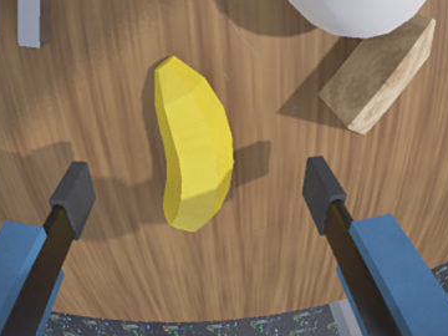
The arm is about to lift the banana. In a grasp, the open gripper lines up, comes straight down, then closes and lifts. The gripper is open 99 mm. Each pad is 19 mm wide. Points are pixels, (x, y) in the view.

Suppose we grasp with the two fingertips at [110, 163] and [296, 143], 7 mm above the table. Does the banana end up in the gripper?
Yes.
